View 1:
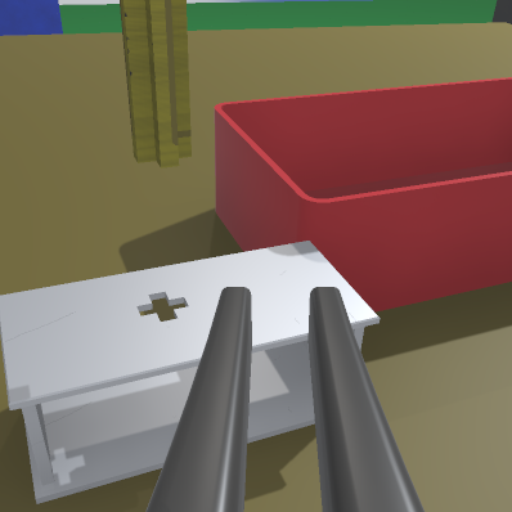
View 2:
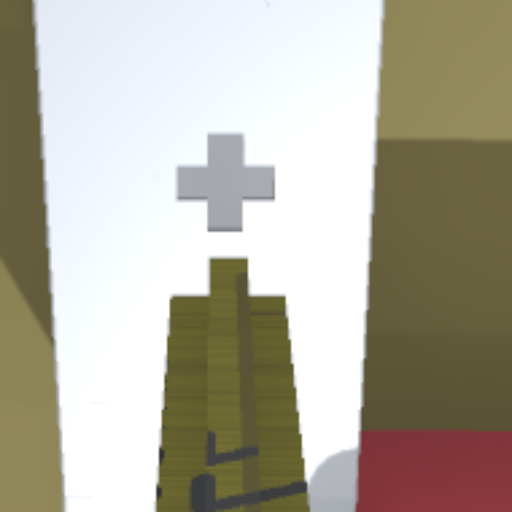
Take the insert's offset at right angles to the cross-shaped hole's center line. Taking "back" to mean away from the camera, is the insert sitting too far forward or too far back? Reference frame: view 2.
too far back

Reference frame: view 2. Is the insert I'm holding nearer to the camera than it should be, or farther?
It's farther than it should be.

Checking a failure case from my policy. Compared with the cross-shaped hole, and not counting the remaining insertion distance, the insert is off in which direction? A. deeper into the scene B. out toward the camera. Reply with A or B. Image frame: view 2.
A
